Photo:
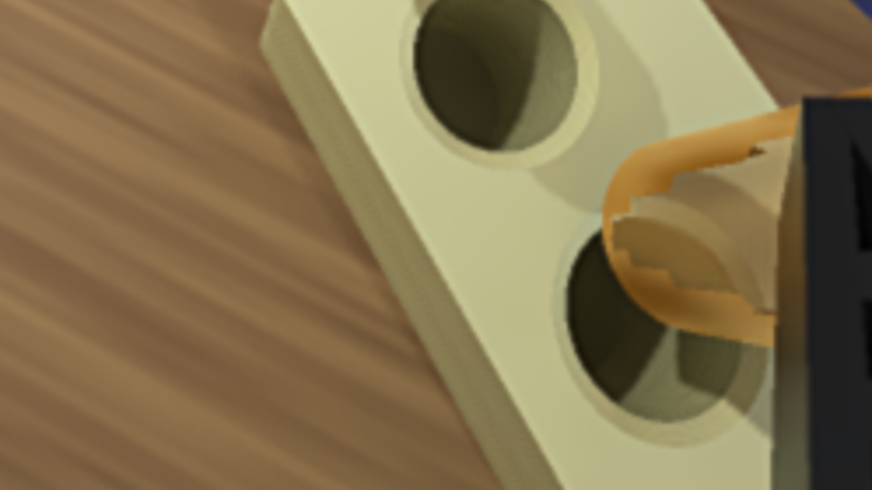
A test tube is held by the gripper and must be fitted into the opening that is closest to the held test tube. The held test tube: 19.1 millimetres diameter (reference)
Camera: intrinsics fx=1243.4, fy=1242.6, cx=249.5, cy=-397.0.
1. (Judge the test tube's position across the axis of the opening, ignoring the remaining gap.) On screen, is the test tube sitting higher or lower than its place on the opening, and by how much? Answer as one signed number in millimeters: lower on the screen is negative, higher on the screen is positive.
+8.5 mm
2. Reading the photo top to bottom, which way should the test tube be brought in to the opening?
Toward the bottom
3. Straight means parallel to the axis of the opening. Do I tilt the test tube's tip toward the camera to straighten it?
Yes.
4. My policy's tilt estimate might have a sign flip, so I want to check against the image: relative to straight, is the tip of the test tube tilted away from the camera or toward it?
The tip is tilted away from the camera.
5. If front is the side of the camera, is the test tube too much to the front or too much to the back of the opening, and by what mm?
Too much to the back, 1.8 mm.
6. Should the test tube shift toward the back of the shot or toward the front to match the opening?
Toward the front
